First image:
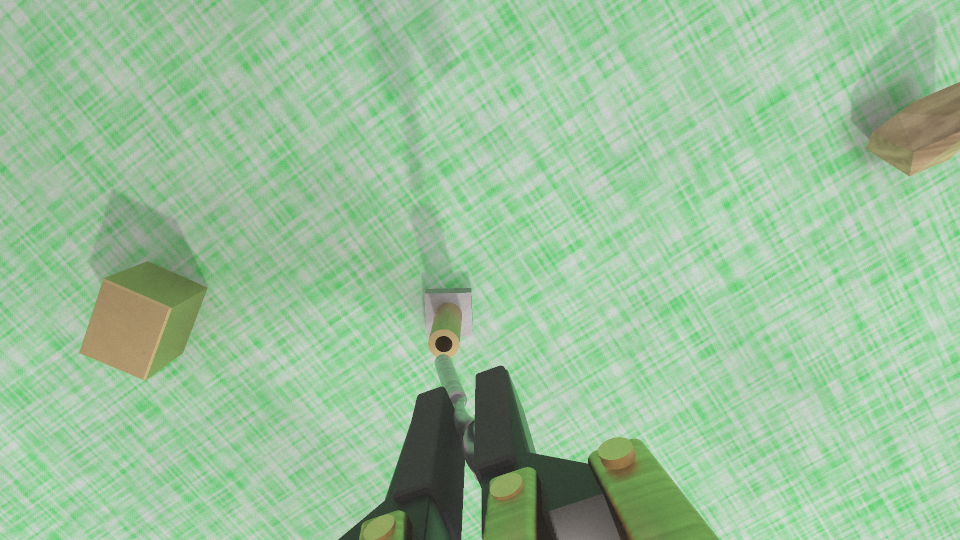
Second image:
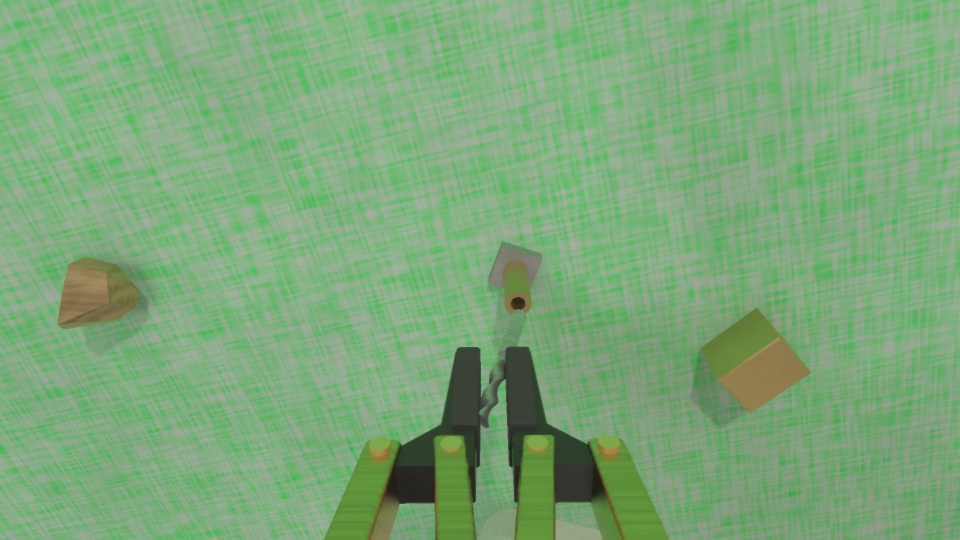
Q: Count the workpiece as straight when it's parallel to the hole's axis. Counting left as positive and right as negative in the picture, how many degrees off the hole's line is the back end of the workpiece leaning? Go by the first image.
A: -11°

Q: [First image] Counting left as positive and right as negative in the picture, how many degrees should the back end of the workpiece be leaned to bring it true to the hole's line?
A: 11°

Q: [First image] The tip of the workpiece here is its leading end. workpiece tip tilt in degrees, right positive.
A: -11

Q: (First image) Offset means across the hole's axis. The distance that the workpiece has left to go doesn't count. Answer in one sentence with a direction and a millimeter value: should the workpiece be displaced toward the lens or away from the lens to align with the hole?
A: It should be displaced 0.9 mm toward the lens.

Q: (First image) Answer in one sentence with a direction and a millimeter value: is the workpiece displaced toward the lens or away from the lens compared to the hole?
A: It is displaced 0.9 mm away from the lens.

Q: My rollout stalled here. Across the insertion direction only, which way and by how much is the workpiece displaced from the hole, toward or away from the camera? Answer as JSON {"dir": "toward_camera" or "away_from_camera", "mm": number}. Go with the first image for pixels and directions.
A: {"dir": "away_from_camera", "mm": 0.9}

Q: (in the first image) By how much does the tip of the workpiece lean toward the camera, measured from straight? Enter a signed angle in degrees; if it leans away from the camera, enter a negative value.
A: -5°

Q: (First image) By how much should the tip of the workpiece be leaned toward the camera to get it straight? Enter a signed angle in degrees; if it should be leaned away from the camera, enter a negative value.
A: 5°
